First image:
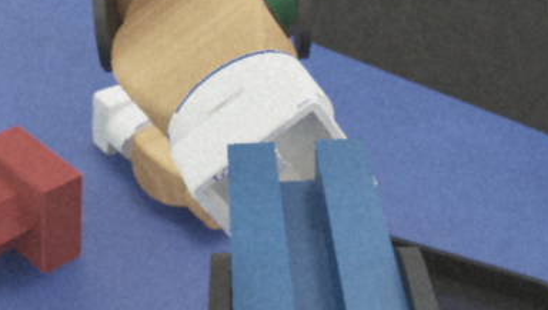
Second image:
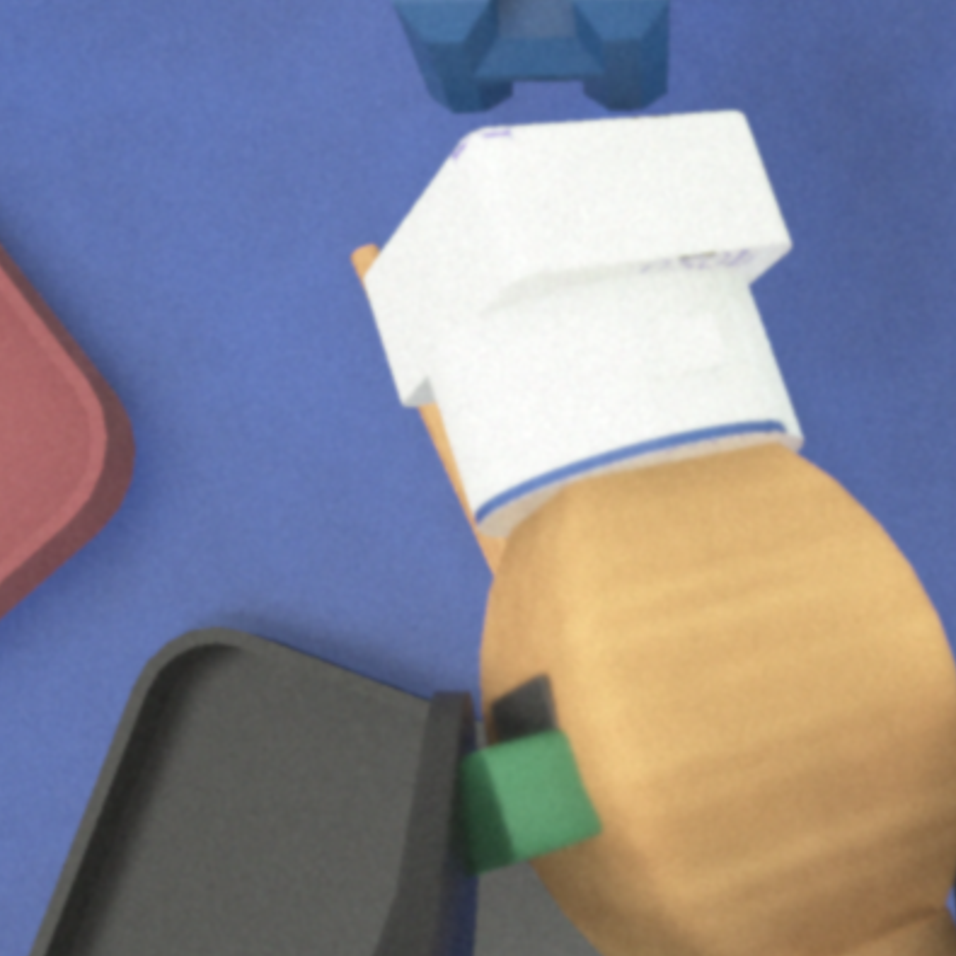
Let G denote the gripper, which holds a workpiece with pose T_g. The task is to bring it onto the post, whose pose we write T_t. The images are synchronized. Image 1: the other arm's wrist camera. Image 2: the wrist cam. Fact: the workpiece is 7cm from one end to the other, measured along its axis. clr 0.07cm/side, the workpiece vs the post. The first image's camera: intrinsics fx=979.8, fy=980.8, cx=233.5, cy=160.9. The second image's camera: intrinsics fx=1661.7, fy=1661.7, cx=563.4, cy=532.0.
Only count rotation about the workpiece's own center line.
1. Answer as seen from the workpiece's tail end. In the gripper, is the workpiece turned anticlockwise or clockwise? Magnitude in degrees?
clockwise, 28 deg
